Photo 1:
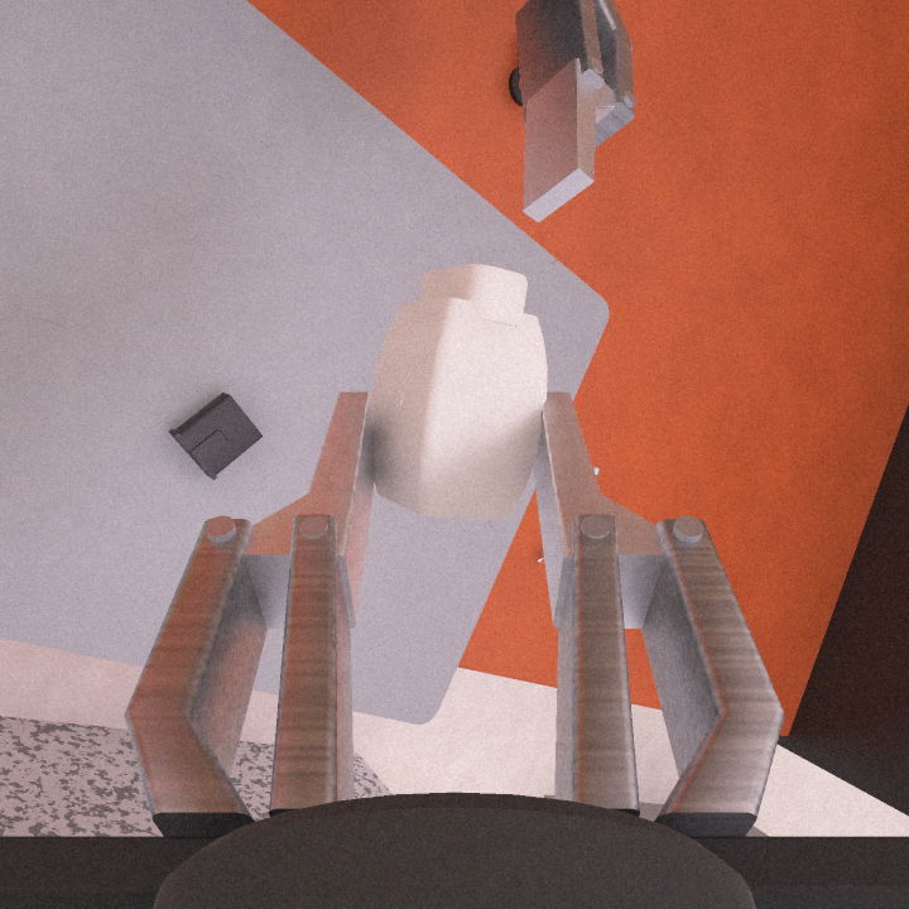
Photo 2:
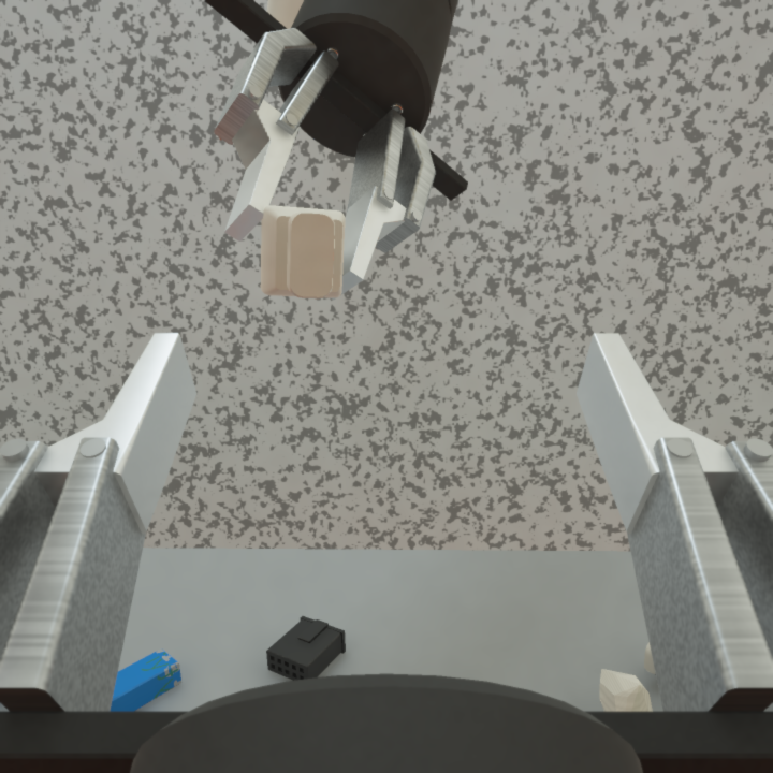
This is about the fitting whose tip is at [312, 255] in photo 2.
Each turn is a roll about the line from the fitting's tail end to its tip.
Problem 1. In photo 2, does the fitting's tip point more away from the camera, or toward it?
toward
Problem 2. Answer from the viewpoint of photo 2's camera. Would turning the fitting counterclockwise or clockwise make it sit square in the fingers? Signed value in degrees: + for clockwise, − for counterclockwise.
29
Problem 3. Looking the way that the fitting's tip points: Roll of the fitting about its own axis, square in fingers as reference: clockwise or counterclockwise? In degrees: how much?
29 deg clockwise
